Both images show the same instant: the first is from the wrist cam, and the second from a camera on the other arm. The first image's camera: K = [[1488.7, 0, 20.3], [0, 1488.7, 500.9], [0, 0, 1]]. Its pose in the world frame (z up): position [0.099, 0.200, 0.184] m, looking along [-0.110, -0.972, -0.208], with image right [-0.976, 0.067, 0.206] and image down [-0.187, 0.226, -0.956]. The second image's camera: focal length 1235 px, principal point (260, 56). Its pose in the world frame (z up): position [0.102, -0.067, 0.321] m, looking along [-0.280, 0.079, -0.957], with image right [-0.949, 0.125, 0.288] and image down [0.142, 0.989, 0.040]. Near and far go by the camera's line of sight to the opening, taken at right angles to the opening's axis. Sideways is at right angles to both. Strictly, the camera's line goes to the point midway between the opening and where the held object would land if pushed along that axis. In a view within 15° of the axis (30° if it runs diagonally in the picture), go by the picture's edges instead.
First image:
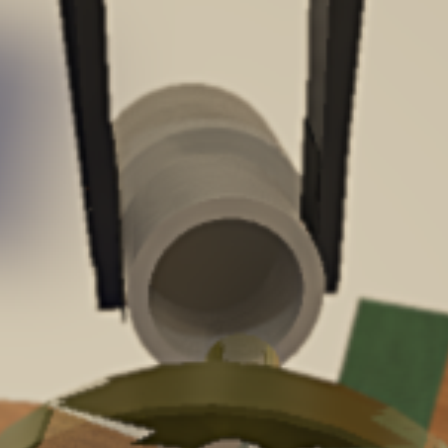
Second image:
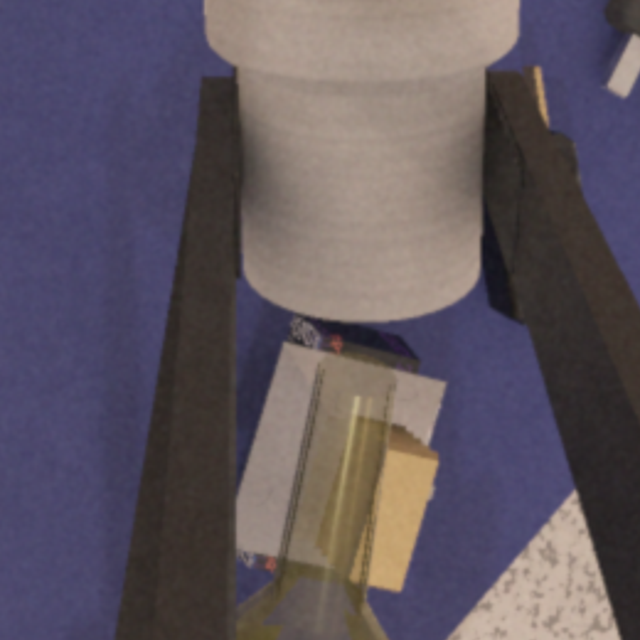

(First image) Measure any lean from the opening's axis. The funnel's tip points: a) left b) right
b
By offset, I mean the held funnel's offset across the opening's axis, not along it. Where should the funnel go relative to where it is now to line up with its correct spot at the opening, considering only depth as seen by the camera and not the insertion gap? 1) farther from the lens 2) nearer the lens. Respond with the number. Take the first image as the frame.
2
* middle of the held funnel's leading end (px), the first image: (241, 370)
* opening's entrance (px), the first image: (225, 294)
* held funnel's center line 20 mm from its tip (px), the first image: (235, 427)
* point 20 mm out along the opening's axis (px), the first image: (241, 339)
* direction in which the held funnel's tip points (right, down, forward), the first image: [0.17, -0.45, 0.88]
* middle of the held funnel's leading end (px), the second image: (357, 374)
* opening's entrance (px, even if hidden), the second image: (360, 262)
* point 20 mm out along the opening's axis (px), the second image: (360, 397)
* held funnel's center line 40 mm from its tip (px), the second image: (315, 611)
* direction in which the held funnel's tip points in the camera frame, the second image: [0.13, -0.95, -0.29]
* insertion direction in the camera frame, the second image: [-0.03, -0.95, -0.30]
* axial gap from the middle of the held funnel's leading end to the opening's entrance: 19.4 mm
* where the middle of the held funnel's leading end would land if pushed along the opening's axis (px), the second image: (356, 245)
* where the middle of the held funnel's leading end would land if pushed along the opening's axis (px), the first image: (226, 324)
